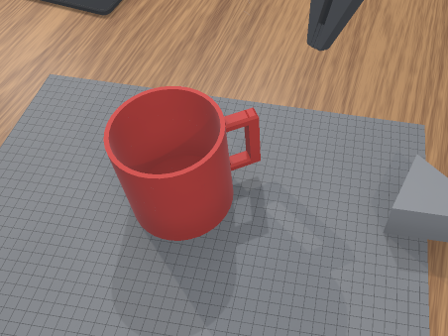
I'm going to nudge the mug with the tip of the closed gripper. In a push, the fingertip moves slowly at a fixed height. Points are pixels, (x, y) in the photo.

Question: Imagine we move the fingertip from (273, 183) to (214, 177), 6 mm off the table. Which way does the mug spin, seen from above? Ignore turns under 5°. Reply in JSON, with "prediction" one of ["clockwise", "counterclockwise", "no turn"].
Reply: {"prediction": "counterclockwise"}
